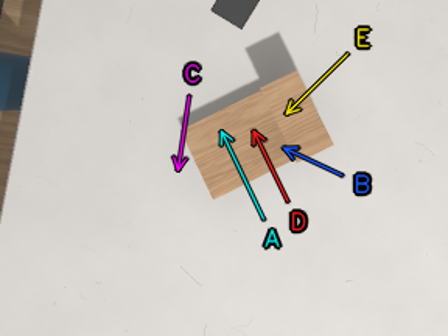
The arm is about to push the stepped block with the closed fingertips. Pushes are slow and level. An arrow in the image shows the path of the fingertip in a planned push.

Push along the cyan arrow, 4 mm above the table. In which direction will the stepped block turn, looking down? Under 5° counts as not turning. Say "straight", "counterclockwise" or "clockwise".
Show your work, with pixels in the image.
The push goes from [263, 219] to [221, 131].
In the image, it goes mostly up.
The center of mass is at [273, 127].
The push's line passes left of the center of mass.
Pushing up, left of the center of mass, turns it clockwise.
Answer: clockwise
